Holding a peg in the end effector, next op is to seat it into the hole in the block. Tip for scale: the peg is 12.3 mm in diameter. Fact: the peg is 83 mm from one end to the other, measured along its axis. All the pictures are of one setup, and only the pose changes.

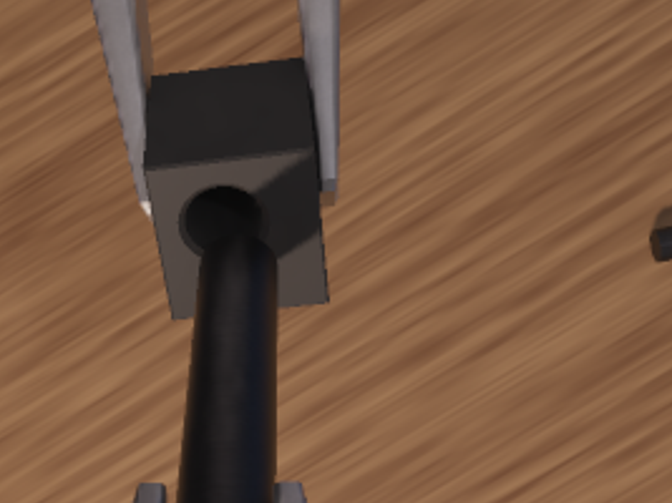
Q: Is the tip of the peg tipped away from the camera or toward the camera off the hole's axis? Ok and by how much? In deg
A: Away, 1 degree
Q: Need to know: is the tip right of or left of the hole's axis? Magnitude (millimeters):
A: Right, 2.2 mm
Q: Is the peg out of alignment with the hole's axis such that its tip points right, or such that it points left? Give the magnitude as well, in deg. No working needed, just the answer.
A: Right, 2 degrees
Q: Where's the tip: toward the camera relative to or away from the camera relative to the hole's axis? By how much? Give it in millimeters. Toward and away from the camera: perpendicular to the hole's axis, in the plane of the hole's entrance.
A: Away, 3.7 mm
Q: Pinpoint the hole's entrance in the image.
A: (224, 224)
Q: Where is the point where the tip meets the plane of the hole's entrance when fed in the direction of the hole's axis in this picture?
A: (238, 244)

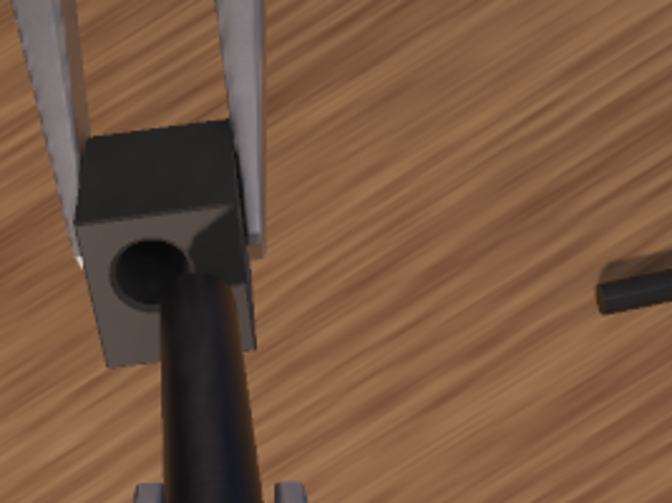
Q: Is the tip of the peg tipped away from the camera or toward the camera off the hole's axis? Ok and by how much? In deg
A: Away, 5 degrees
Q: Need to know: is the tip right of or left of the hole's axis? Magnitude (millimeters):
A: Right, 7.4 mm
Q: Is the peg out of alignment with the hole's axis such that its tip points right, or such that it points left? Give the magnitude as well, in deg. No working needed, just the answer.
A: Left, 2 degrees
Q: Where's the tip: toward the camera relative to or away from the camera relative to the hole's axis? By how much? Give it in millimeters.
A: Toward, 0.8 mm
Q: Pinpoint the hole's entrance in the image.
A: (152, 275)
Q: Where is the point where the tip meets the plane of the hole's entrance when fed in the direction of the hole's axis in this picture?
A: (197, 272)

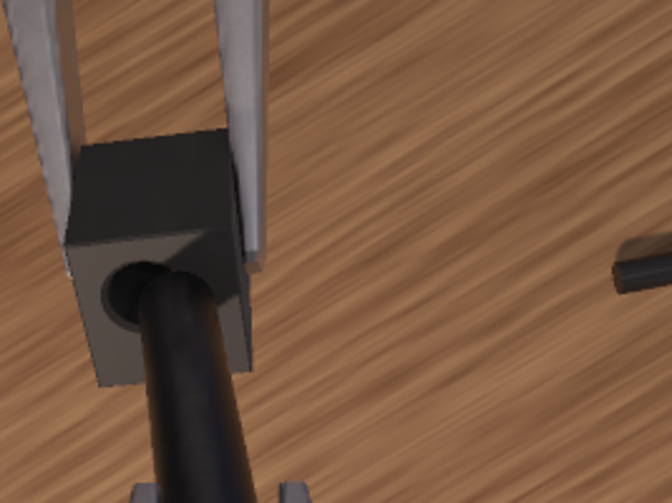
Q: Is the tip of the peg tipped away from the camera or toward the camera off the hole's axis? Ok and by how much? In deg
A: Away, 8 degrees
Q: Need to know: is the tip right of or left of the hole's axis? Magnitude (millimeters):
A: Right, 5.1 mm
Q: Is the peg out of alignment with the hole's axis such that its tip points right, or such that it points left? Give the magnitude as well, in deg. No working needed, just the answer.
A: Left, 5 degrees
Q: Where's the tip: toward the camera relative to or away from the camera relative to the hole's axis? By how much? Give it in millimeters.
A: Toward, 1.3 mm
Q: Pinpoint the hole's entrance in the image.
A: (145, 297)
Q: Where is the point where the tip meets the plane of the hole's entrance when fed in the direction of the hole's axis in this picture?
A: (177, 293)

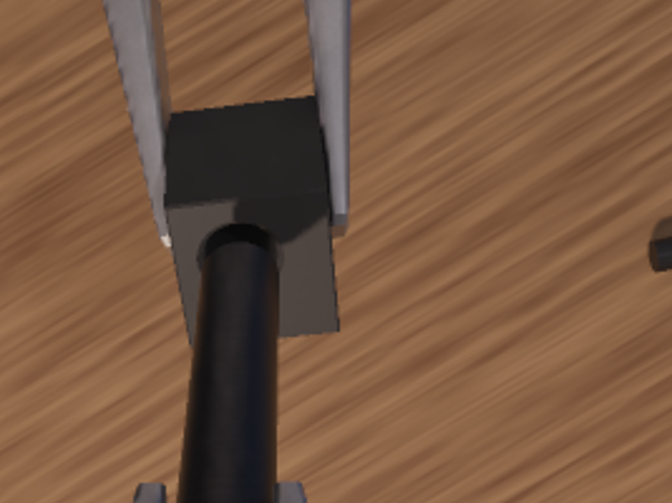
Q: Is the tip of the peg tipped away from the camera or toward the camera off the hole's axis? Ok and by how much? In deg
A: Away, 3 degrees
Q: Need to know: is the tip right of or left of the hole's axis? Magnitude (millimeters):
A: Left, 0.1 mm
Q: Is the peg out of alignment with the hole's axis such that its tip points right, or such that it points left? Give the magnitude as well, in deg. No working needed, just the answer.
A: Right, 2 degrees
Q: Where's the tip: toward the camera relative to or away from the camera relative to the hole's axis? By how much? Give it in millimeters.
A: Toward, 4.7 mm
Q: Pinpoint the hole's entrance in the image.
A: (240, 258)
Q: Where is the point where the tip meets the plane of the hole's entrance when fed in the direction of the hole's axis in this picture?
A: (239, 234)
